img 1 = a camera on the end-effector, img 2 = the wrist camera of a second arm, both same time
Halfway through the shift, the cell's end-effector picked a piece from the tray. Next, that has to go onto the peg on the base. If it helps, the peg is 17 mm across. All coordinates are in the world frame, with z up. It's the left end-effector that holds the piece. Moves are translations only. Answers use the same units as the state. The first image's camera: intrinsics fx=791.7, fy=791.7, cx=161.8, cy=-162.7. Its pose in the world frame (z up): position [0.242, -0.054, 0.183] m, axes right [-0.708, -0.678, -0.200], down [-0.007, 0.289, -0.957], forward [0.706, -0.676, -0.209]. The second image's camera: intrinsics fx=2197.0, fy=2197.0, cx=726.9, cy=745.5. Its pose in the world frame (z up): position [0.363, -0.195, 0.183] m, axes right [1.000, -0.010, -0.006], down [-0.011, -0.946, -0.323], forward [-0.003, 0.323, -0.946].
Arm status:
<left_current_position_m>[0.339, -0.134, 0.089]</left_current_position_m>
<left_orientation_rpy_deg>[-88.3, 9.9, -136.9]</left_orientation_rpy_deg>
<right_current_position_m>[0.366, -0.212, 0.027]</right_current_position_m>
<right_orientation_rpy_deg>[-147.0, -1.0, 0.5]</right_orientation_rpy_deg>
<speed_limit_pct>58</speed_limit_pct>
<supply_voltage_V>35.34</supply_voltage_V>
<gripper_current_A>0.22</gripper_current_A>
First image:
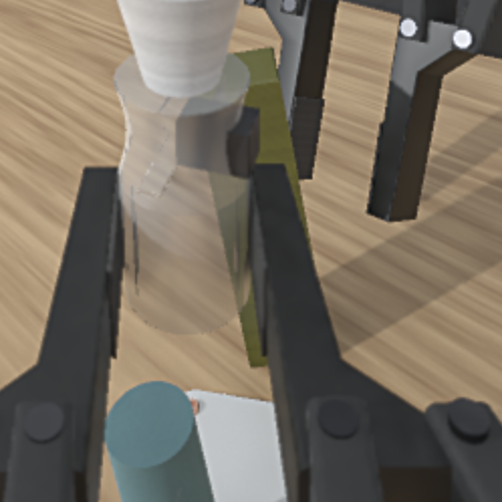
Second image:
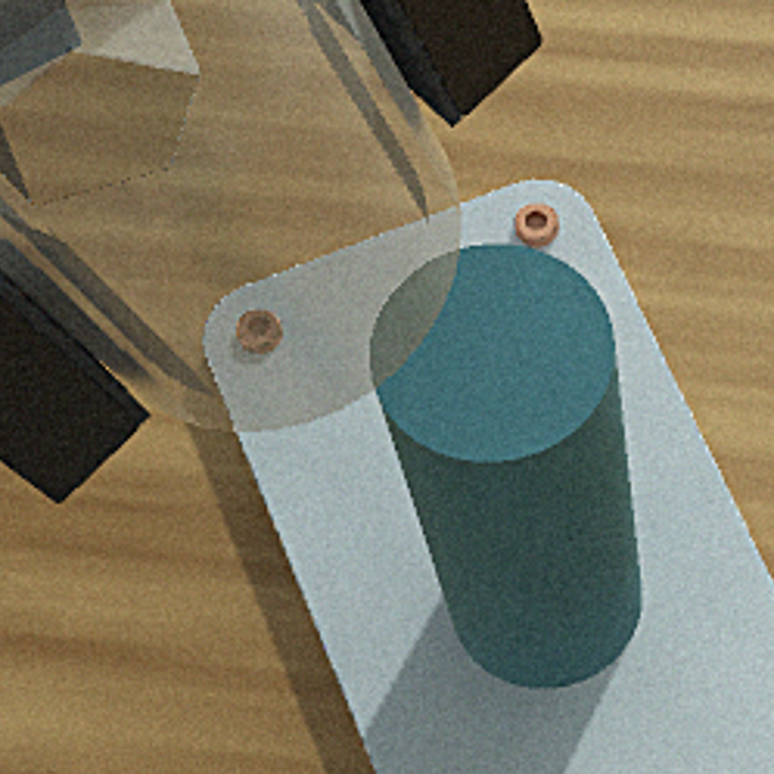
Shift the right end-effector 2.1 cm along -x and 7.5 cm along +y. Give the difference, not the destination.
[-0.021, 0.075, 0.000]

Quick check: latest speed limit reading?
58%

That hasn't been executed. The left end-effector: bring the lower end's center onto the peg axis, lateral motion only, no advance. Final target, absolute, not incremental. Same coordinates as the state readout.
[0.348, -0.125, 0.089]
